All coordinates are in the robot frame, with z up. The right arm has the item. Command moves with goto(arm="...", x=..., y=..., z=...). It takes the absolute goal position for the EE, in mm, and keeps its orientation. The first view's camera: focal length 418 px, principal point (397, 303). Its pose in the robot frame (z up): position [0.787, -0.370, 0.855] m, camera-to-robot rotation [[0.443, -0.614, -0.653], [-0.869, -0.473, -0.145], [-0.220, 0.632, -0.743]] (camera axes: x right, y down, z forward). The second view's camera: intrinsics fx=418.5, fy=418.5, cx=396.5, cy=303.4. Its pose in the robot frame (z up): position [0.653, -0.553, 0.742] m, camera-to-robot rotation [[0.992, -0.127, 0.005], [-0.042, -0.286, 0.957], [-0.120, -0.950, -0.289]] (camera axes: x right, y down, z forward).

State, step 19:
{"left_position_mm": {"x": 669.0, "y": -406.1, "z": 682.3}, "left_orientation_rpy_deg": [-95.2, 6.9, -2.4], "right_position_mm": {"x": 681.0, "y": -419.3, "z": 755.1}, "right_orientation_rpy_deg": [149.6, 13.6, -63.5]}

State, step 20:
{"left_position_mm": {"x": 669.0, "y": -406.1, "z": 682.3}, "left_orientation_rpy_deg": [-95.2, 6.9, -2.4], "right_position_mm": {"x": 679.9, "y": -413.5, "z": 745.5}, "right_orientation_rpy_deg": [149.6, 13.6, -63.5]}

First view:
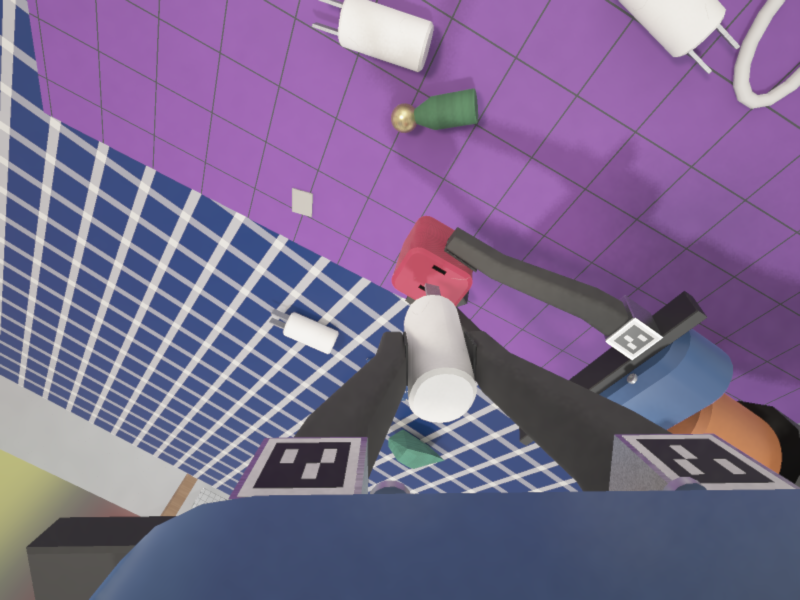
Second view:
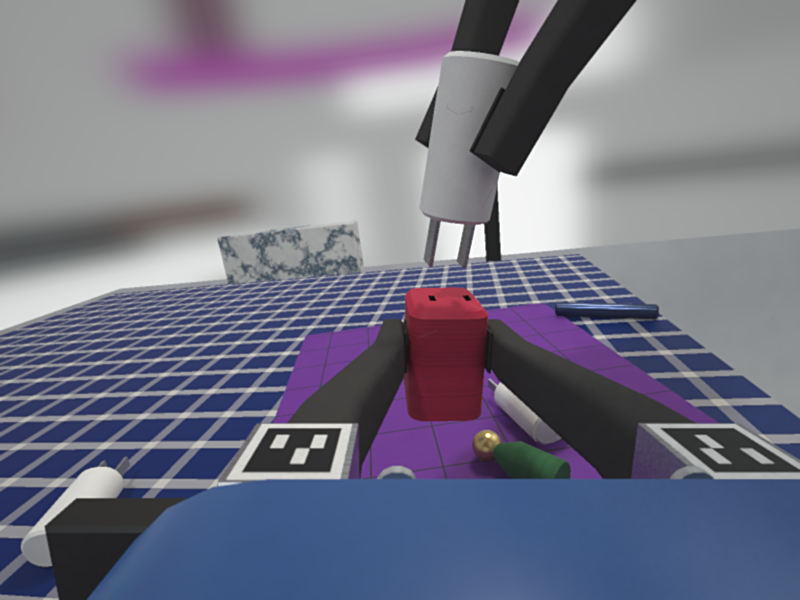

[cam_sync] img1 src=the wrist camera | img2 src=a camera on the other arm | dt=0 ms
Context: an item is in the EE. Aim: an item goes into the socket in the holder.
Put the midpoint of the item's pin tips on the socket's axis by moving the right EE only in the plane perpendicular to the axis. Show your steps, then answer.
Now at {"x": 679.9, "y": -413.5, "z": 745.5}
Move by {"x": 2.2, "y": 0.0, "z": -0.3}
x: 679.9 + 2.2 = 682.1
y: -413.5 + 0.0 = -413.5
z: 745.5 - 0.3 = 745.2
Answer: goto(arm="right", x=682.1, y=-413.5, z=745.2)
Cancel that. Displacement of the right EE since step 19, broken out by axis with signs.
{"x": -1.1, "y": 5.8, "z": -9.6}
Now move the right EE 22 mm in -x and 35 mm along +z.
goto(arm="right", x=657.9, y=-413.5, z=780.5)
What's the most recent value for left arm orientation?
[-95.2, 6.9, -2.4]
